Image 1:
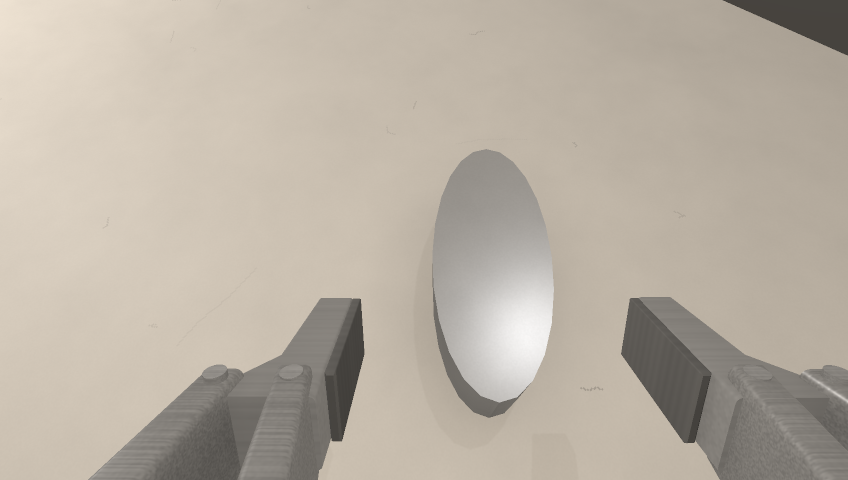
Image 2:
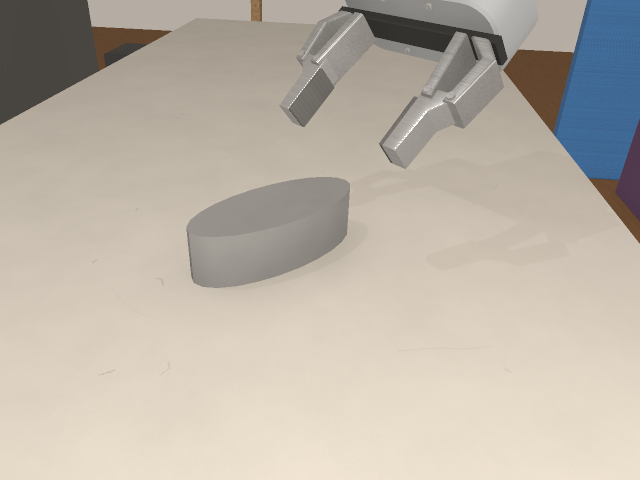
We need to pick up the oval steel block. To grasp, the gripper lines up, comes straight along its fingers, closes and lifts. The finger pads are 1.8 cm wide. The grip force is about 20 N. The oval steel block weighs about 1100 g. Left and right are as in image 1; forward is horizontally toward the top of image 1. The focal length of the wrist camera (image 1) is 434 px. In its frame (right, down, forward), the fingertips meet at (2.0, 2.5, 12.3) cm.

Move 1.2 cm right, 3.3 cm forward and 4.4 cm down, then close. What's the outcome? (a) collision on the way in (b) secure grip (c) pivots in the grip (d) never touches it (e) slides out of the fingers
b

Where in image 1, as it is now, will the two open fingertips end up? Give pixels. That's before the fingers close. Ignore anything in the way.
(413, 285) and (594, 285)

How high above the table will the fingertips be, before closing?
2.3 cm

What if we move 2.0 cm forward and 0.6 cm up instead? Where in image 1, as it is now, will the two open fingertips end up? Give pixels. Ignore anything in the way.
(365, 254) and (615, 253)

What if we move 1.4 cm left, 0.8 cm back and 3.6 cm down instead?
(336, 384) and (550, 385)

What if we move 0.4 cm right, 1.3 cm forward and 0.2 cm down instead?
(381, 285) and (627, 285)

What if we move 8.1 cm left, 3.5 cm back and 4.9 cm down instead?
(142, 472) and (355, 474)
